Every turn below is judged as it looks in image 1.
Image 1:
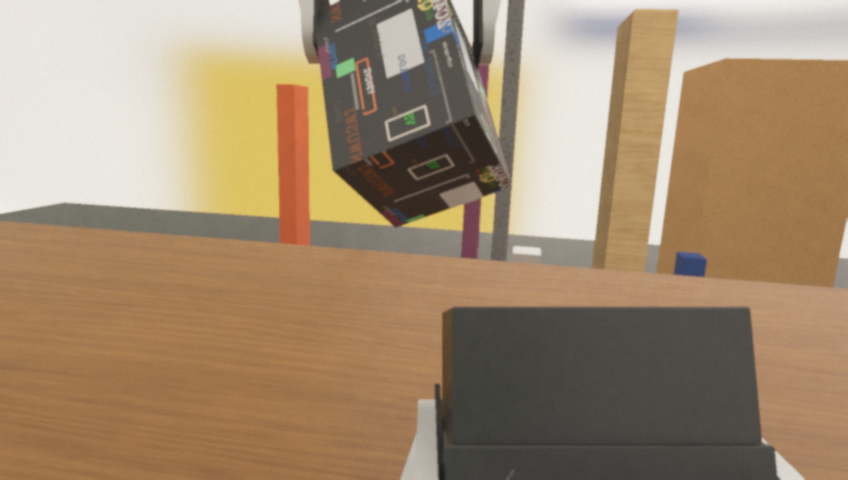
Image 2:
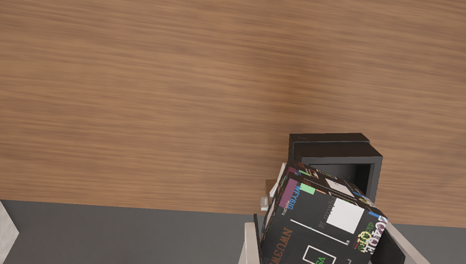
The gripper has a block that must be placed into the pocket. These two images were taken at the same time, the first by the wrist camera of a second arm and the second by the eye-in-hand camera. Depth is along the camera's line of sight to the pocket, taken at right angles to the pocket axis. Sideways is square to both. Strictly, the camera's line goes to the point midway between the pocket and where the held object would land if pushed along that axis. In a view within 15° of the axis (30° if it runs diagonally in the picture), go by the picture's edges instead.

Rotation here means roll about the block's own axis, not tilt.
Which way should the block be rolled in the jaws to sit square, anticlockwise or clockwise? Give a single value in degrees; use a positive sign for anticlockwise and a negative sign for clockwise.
-22

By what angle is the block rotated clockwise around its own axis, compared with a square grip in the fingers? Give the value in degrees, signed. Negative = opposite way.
-22
